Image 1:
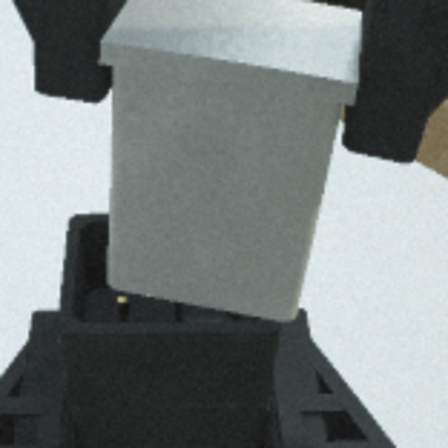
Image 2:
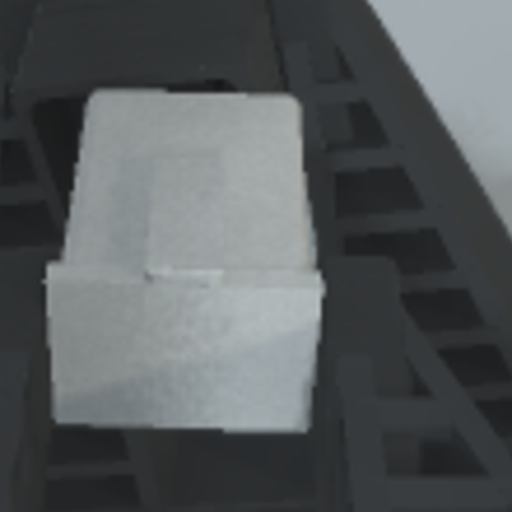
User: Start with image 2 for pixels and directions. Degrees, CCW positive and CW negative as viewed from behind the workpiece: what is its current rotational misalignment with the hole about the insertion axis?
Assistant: -12°

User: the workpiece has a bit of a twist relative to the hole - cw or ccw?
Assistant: cw

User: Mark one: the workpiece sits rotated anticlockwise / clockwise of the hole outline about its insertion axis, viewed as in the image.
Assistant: clockwise

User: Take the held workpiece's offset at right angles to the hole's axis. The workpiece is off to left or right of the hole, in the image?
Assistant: Right

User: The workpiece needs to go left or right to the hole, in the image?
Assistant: Left

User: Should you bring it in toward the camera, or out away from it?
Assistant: Out away from it

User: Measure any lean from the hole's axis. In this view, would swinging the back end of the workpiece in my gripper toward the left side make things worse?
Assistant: No

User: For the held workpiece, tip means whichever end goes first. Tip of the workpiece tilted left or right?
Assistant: Left

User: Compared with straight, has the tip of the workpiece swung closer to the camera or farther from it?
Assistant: farther
